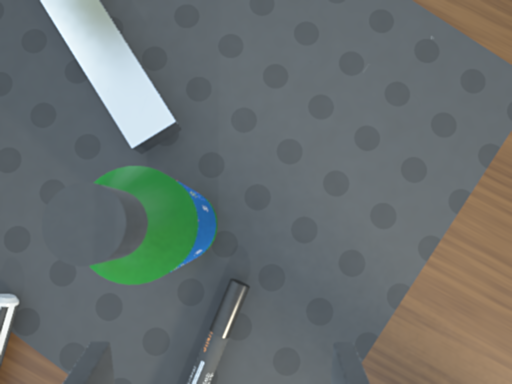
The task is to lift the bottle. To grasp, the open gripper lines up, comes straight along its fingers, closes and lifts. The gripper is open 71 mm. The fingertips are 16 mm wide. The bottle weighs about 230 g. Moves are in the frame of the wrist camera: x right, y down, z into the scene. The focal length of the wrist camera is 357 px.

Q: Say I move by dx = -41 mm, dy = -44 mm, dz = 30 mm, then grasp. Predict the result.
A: It's held firmly, and lifts cleanly.

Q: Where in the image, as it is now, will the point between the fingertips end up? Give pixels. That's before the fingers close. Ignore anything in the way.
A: [129, 218]

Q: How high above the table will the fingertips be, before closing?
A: 136 mm
